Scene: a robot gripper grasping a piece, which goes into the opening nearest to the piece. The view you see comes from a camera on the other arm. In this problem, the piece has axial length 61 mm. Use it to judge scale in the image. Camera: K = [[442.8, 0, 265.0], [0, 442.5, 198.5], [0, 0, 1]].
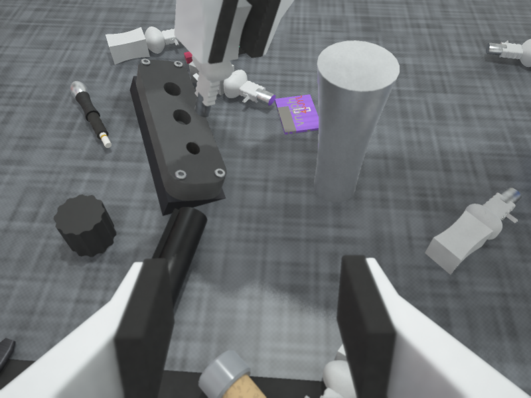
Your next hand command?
Tilt the piece's rear end 2° farther from the camera, pivoting on its tip. Roll it 18° clockwise, as seen from its rear end. Then slide it straight in.
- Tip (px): (202, 111)
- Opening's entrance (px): (193, 148)
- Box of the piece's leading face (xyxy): [195, 106, 209, 117]
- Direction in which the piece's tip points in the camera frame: [-0.27, 0.63, 0.73]
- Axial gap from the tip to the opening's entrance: 25.7 mm
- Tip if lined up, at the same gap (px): (202, 111)
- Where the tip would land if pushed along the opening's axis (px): (193, 148)
